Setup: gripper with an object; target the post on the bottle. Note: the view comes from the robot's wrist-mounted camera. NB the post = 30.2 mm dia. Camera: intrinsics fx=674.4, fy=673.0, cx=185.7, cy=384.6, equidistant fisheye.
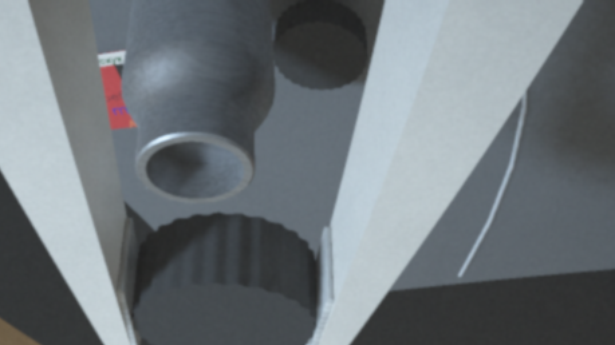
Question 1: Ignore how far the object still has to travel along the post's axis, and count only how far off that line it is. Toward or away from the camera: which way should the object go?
Away from the camera
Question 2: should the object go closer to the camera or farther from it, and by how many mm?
farther from the camera, 19.4 mm
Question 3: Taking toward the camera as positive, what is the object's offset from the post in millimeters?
19.4 mm
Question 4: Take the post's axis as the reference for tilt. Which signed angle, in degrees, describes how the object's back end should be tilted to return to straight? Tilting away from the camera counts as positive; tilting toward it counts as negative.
+2°
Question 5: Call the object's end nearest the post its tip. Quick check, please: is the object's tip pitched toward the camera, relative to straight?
No
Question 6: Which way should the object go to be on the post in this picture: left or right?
left
